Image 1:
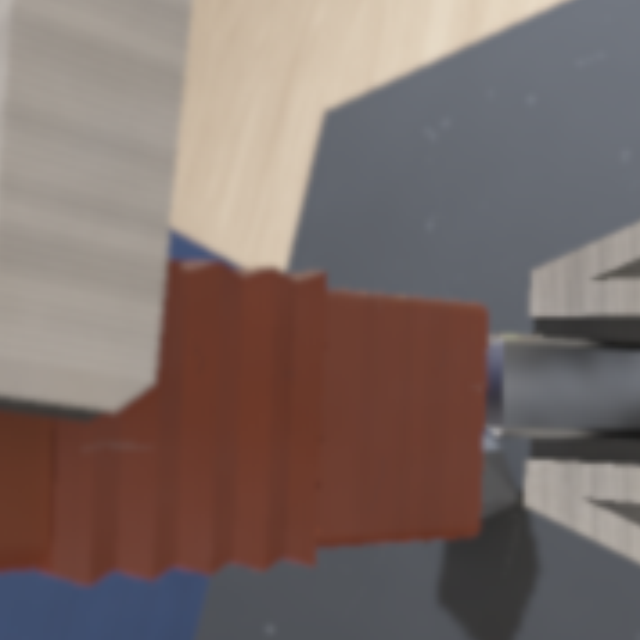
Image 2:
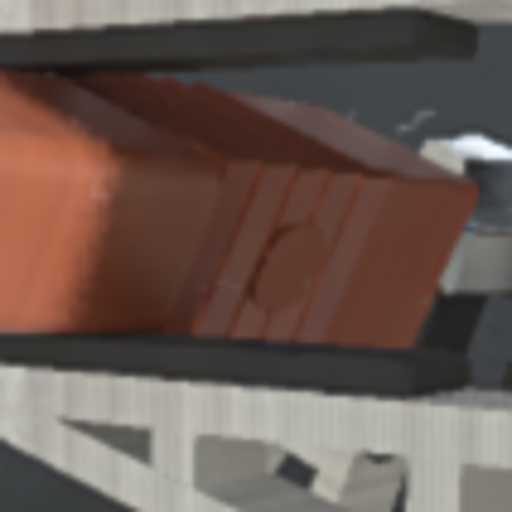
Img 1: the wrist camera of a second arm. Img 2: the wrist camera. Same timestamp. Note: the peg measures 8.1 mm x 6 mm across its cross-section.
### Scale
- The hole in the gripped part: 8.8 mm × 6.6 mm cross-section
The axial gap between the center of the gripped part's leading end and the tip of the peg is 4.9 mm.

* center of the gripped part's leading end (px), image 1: (419, 415)
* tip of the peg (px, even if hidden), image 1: (467, 385)
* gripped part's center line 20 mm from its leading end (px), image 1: (191, 413)
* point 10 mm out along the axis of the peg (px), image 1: (369, 382)
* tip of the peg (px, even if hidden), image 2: (417, 243)
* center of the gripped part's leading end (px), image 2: (361, 227)
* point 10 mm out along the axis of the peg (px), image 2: (350, 237)
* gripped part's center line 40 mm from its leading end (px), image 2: (29, 196)
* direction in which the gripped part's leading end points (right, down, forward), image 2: [0.72, 0.04, 0.69]
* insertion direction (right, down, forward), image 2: [0.72, 0.04, 0.69]
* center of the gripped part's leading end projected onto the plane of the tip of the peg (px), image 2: (393, 230)
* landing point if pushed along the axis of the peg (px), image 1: (466, 416)
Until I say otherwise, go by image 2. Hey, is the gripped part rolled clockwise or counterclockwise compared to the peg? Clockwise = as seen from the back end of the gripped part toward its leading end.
clockwise
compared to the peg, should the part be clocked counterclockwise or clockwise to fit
counterclockwise
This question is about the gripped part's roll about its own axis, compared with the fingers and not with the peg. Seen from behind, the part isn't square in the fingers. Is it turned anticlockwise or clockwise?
clockwise
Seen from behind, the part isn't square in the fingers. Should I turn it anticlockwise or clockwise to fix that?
anticlockwise
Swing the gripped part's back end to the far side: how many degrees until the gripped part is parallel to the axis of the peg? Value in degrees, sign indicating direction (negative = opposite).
0.0
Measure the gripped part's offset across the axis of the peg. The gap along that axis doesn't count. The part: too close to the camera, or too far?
Too far
